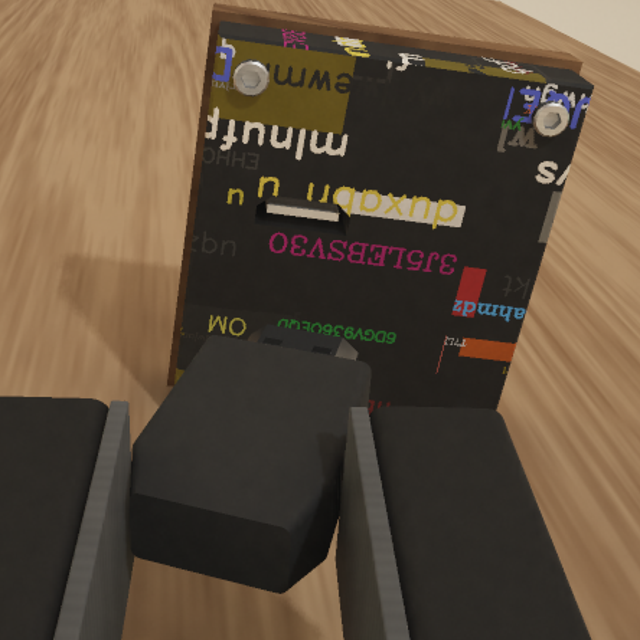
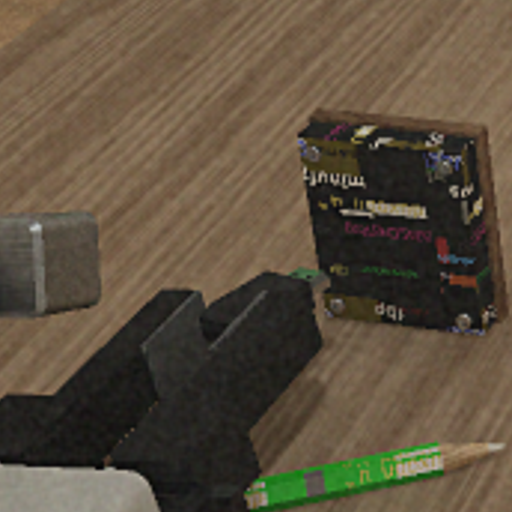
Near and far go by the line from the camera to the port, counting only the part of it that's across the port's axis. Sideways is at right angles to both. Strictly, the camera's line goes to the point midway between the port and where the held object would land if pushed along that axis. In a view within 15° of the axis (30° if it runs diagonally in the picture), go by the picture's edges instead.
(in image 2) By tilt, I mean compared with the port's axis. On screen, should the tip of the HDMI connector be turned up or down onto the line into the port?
up
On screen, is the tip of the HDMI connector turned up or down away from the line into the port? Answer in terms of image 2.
down
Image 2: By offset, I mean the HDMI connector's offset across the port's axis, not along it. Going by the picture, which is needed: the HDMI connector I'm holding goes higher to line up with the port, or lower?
higher
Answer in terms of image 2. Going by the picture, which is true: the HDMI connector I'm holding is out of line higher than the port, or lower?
lower
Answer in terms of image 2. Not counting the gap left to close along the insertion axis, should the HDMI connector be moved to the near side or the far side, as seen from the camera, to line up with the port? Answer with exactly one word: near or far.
near
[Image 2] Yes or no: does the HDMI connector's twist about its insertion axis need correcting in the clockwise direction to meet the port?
Yes
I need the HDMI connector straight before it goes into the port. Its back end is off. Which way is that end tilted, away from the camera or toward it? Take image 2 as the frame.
Away from the camera.
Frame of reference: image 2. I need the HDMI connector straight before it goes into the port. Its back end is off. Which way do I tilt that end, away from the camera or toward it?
Toward the camera.
